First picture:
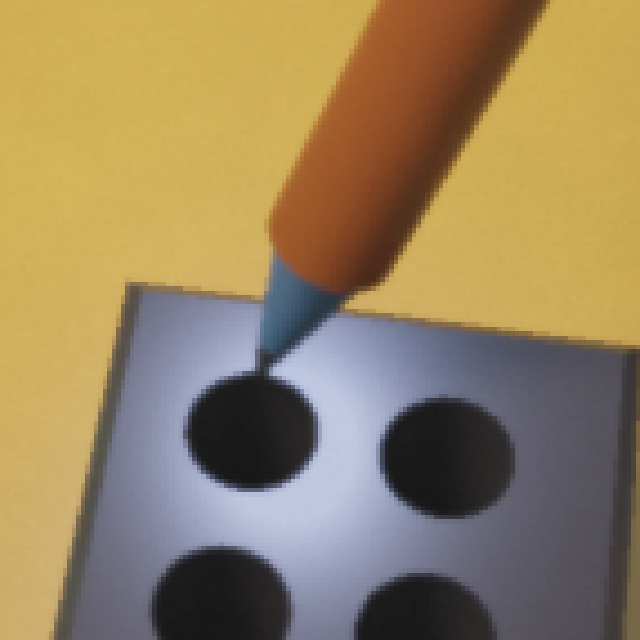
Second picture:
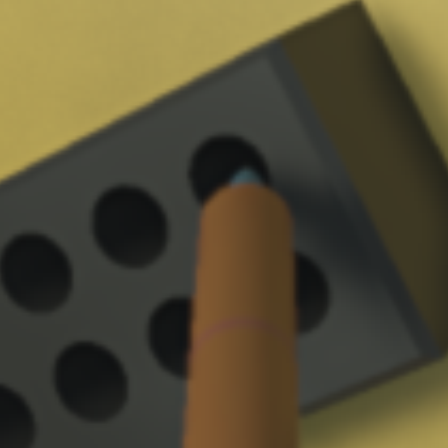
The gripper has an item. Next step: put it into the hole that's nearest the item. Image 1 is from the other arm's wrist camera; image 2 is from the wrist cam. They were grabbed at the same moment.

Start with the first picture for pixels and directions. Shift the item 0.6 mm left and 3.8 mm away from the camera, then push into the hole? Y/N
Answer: No. That move goes the wrong way. Tilt the item's tail end 20.0° left and 12.0° toward the camera, pivoting on its leading end. Move the item 0.6 mm left and 3.8 mm toward the camera. Then slide it straight in.
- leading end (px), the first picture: (259, 371)
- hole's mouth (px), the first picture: (252, 431)
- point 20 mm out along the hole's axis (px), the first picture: (251, 296)
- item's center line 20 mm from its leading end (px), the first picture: (355, 196)
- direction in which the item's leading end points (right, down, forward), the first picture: [-0.32, 0.63, 0.70]
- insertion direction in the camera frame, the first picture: [0.02, 0.50, 0.86]
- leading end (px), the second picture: (247, 169)
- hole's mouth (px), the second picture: (229, 177)
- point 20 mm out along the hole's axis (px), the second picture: (157, 222)
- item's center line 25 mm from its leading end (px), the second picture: (245, 267)
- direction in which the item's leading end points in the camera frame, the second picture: [0.01, -0.30, 0.95]
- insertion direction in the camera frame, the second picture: [0.38, -0.15, 0.91]
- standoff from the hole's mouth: 2.6 mm
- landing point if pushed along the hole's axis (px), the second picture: (255, 164)
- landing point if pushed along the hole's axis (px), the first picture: (259, 388)

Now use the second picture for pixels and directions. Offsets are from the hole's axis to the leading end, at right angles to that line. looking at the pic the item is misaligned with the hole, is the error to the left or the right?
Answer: to the right

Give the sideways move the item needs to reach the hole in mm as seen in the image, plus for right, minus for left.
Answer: -3.3 mm
